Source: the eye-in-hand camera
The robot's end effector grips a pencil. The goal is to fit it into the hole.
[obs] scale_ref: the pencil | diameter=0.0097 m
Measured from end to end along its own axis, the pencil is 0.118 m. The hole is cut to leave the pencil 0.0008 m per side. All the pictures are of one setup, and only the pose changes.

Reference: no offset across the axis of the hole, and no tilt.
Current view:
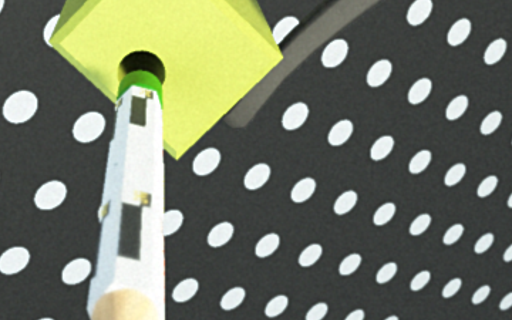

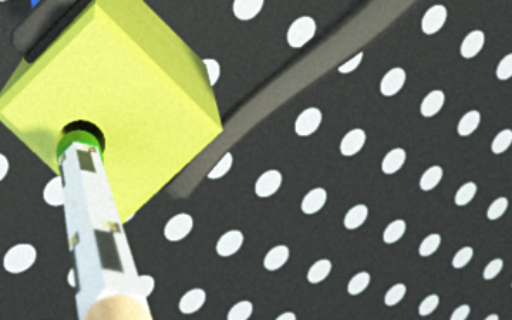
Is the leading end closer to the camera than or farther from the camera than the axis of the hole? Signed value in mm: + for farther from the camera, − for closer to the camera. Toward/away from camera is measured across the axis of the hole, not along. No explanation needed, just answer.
-1.4
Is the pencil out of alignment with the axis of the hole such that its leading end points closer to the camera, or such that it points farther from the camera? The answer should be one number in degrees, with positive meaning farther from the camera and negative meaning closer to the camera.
5

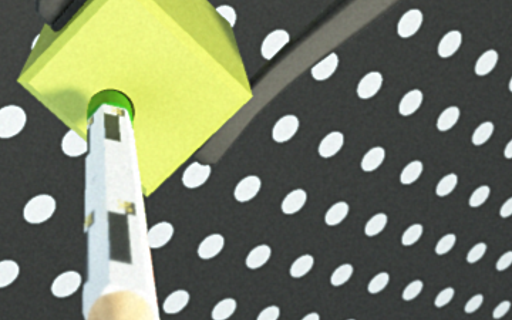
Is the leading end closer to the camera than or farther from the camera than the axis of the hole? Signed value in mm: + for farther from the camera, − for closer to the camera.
-3.9
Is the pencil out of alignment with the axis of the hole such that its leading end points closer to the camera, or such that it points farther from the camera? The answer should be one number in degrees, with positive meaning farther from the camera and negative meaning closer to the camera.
3

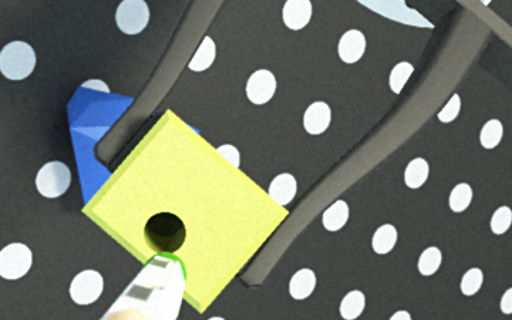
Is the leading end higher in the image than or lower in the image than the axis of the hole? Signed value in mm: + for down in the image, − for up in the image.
4.6
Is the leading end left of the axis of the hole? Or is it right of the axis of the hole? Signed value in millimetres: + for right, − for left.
0.2
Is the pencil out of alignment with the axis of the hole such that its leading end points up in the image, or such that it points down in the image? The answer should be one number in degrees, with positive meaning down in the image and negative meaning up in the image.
4

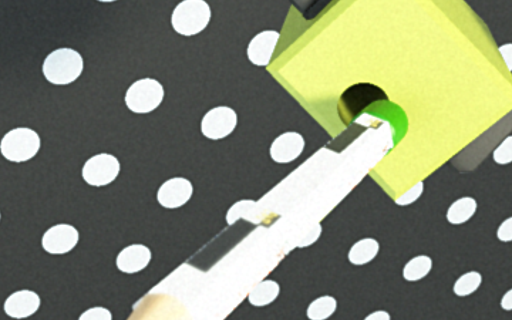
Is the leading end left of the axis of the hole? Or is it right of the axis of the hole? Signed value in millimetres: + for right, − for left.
4.5
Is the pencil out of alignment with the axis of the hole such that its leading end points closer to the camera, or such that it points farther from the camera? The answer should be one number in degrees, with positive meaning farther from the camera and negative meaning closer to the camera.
2
